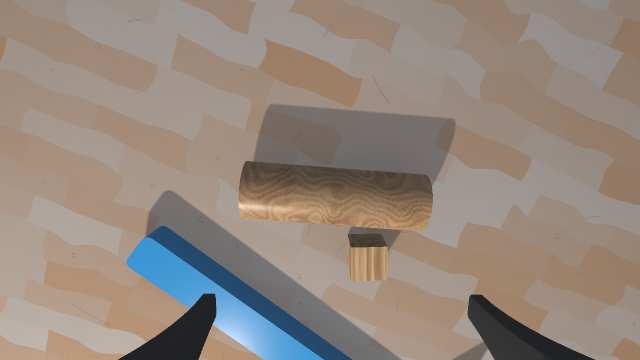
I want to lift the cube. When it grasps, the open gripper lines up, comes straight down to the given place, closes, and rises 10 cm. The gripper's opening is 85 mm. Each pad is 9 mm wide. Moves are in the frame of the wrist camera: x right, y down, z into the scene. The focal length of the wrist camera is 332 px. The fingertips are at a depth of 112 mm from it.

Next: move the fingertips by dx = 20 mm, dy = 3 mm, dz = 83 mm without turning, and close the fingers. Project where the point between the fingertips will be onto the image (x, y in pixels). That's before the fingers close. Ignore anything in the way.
[366, 255]

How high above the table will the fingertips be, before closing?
8 mm

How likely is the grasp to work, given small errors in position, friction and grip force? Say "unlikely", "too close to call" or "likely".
likely

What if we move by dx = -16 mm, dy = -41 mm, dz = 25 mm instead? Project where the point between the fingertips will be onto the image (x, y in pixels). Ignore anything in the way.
[300, 182]

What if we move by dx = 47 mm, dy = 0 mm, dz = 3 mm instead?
[477, 301]

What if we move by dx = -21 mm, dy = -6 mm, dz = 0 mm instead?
[279, 288]
